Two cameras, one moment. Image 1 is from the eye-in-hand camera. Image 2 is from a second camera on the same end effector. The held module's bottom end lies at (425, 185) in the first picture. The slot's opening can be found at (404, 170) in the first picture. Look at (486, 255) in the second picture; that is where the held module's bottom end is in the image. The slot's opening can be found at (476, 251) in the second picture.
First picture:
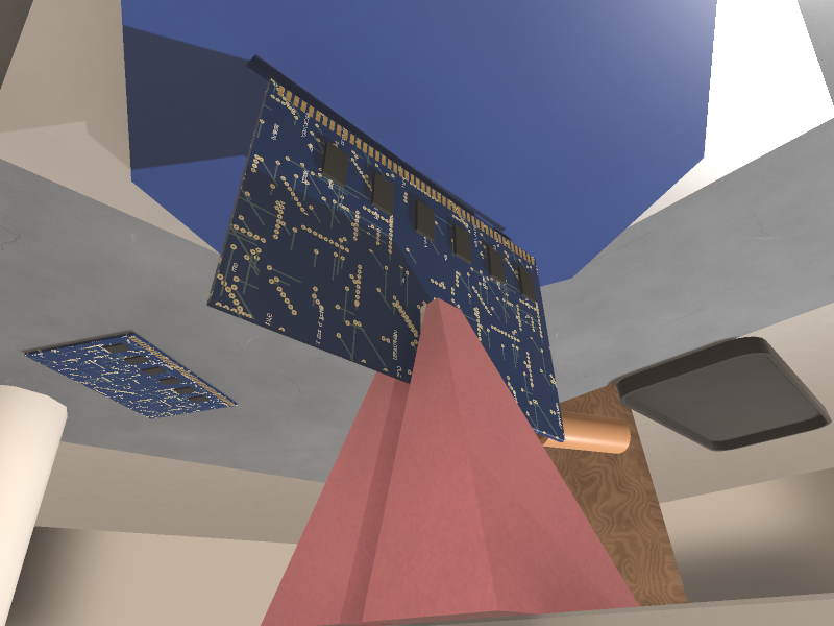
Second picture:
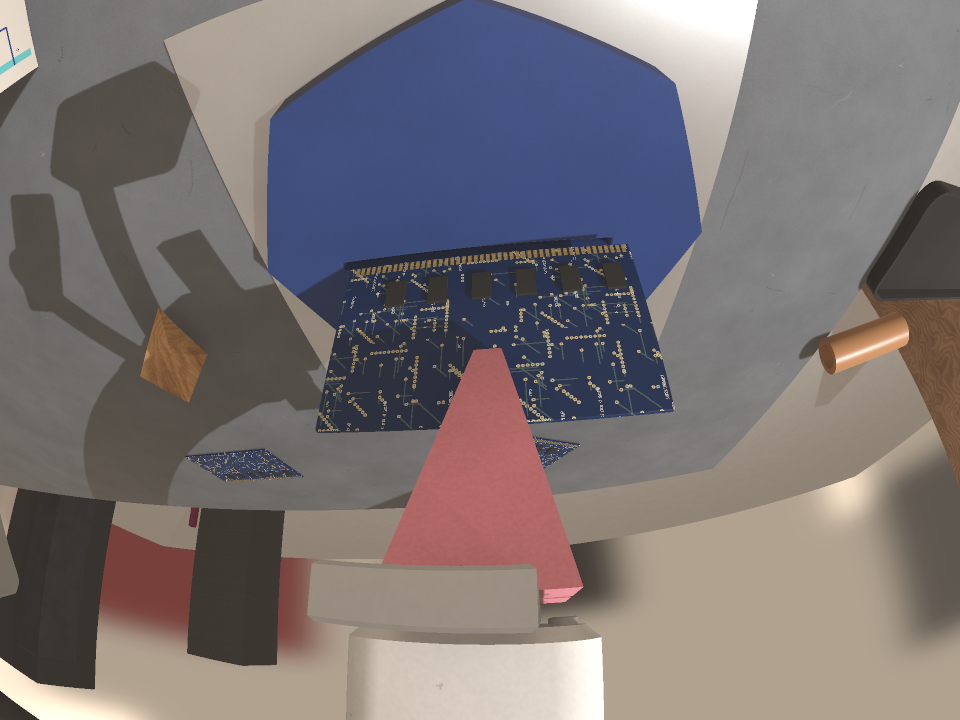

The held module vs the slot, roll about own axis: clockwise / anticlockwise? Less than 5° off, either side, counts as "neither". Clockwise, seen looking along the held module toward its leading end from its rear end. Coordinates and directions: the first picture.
neither
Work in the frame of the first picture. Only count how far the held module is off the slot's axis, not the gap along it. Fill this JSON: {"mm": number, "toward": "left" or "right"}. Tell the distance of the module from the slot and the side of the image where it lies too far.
{"mm": 5.5, "toward": "right"}
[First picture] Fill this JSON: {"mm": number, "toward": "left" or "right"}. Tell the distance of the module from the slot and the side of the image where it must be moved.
{"mm": 5.5, "toward": "left"}
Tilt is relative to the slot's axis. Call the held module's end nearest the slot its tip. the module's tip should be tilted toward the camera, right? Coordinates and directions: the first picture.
yes
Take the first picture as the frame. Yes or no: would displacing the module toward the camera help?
No
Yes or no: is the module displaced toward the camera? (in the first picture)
Yes
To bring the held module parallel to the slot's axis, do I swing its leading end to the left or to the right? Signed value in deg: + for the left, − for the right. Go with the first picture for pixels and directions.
3
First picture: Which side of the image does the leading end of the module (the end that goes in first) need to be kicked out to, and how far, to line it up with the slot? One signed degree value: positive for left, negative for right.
3°
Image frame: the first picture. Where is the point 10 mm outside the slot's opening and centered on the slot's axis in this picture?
(406, 195)
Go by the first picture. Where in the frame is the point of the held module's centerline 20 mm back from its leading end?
(426, 239)
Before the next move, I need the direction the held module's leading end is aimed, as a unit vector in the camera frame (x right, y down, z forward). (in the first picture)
[0.00, -0.83, 0.56]
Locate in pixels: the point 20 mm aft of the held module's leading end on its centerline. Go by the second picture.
(487, 298)
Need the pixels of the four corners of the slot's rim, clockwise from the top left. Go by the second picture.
(342, 263), (610, 238), (609, 246), (345, 271)
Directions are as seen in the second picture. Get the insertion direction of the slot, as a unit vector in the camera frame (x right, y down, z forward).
[-0.07, -0.82, 0.58]
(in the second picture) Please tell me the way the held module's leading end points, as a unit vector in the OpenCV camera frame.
[0.00, -0.83, 0.56]
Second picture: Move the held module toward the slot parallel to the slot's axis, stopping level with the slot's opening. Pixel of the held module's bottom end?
(484, 241)
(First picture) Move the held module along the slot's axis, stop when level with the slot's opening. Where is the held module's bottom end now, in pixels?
(423, 167)
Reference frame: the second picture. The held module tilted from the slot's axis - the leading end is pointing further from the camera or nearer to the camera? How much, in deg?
Nearer, 1°
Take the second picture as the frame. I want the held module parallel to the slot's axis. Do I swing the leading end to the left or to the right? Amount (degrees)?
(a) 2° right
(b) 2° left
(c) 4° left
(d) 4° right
c
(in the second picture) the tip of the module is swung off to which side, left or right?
right
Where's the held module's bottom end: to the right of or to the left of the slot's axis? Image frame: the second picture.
Right
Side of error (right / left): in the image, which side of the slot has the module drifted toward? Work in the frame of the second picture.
Right
